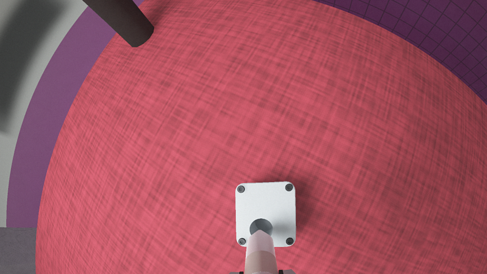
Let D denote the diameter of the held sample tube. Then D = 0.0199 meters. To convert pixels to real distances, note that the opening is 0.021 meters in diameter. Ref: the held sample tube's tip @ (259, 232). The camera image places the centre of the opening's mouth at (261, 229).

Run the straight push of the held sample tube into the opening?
No. Tilt the held sample tube's back end 7° left and 15° up in the image, pivoting on its leading end. Then push it straight in.
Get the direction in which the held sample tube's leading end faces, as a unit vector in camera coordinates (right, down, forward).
[0.06, -0.02, 1.00]
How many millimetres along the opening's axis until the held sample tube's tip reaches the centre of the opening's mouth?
Can't tell exactly when looking along the axis: roughly 0 to 16 mm. A side view would help.
